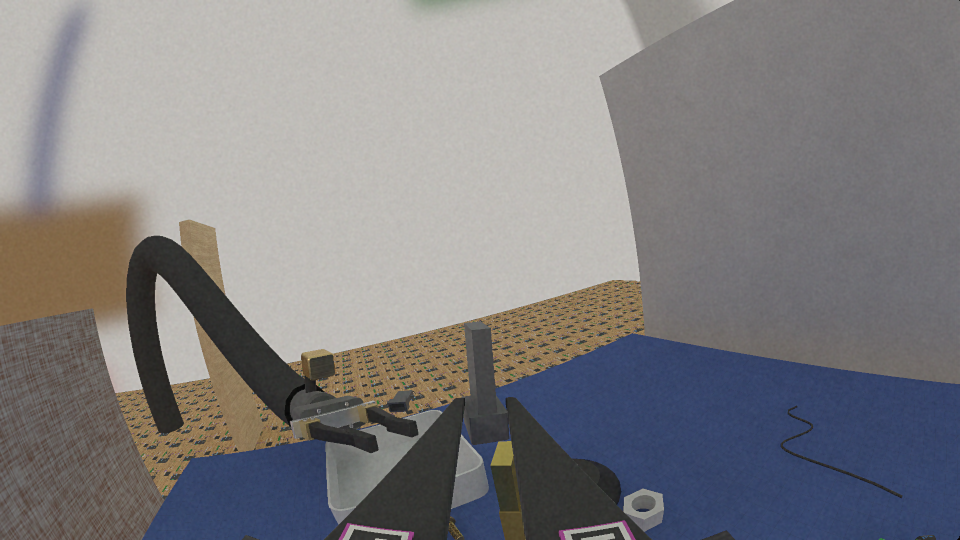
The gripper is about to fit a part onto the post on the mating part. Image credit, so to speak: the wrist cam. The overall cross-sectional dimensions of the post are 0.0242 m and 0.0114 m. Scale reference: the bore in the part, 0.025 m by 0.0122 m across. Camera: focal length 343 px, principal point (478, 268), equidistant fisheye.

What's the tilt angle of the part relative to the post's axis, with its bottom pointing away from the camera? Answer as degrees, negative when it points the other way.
-5.5
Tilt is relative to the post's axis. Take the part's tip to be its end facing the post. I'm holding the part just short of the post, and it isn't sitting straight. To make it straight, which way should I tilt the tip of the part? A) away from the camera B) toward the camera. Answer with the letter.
A
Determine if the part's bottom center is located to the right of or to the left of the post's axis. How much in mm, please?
left, 7.7 mm
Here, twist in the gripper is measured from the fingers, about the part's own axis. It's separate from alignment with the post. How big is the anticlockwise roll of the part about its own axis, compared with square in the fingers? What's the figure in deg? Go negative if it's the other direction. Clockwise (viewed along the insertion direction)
10.5
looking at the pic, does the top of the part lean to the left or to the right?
right
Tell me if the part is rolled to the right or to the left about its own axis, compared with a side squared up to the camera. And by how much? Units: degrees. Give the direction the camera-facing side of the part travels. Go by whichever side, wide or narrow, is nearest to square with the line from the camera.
right, 8.6 degrees
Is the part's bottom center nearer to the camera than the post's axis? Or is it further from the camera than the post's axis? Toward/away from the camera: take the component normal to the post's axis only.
nearer
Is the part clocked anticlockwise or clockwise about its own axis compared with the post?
anticlockwise
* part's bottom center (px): (485, 429)
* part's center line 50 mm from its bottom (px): (477, 334)
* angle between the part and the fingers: 91.9 degrees
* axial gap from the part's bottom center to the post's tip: 25.2 mm
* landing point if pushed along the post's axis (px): (492, 467)
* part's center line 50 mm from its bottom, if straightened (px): (467, 338)
